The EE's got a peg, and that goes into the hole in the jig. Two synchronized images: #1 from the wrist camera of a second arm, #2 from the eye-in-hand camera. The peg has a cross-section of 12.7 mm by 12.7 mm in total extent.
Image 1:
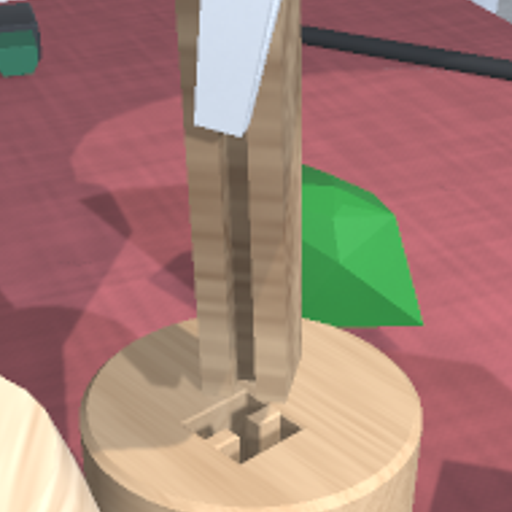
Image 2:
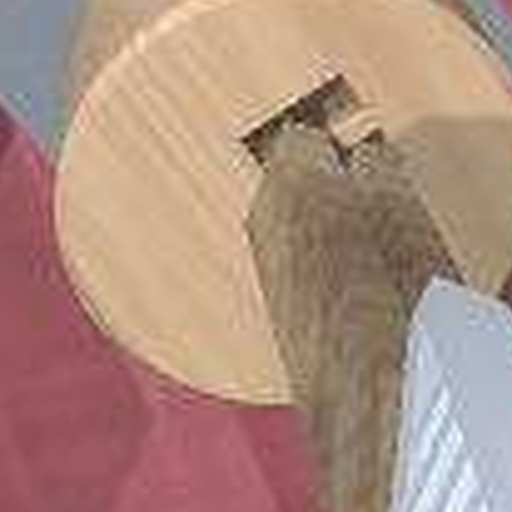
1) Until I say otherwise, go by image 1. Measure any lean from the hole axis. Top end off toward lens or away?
toward
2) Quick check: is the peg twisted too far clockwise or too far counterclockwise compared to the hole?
counterclockwise
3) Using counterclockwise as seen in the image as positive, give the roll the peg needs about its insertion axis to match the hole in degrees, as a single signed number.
-35
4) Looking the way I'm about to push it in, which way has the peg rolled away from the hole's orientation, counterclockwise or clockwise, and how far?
Counterclockwise, 35°.
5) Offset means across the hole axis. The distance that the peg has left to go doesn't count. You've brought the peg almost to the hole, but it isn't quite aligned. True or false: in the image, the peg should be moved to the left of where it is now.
True
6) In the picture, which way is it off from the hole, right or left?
right
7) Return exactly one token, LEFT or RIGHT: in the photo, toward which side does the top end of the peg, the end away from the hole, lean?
LEFT
